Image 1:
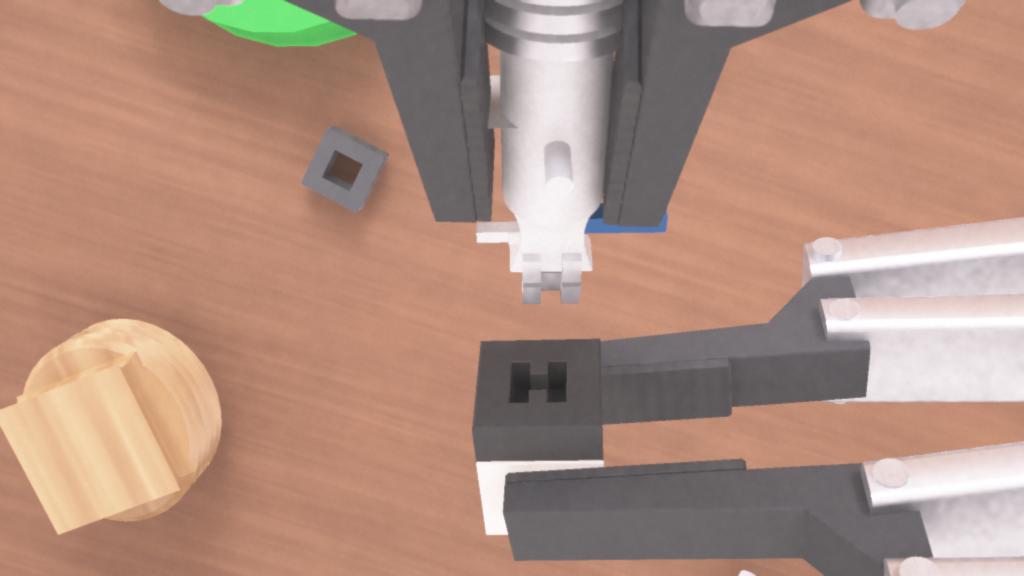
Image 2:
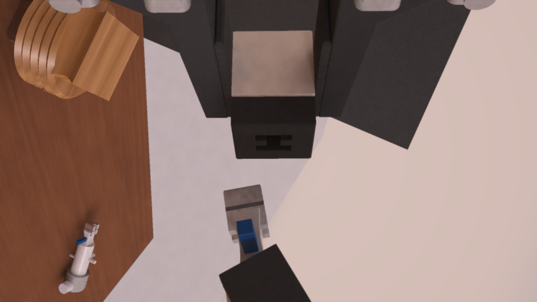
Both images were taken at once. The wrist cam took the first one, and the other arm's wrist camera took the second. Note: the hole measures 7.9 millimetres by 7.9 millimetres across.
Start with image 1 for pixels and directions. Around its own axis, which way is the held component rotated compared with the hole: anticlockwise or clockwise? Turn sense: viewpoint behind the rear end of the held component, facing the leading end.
anticlockwise
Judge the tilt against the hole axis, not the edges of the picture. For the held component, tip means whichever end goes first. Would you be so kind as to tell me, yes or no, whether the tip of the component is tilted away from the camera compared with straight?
Yes
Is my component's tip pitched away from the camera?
Yes.
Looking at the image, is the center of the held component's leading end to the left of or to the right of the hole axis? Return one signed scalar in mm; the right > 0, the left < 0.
3
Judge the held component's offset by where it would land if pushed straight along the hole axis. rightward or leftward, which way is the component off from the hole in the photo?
rightward
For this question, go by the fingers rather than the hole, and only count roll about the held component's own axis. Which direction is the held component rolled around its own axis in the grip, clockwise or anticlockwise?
anticlockwise
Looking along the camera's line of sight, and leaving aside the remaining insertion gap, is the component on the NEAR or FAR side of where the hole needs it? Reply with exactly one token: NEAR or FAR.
FAR
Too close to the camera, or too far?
Too far.
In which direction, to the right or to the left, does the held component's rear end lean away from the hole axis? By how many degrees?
right, 3°
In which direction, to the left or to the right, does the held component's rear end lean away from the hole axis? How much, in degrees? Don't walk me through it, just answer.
right, 3°
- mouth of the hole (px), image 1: (538, 381)
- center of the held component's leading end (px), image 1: (549, 283)
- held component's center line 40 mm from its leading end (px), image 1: (557, 43)
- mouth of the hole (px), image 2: (273, 143)
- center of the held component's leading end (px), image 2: (243, 194)
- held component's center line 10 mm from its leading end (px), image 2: (250, 240)
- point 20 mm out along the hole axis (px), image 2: (274, 231)
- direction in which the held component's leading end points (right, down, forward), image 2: [-0.16, -0.87, 0.47]
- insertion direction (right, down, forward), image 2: [-0.01, -0.91, 0.41]
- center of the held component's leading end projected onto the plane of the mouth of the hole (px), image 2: (244, 139)
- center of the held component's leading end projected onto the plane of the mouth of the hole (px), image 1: (554, 349)
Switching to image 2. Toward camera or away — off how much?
2 mm toward the camera.
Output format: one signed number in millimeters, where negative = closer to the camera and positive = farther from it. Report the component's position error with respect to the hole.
-2
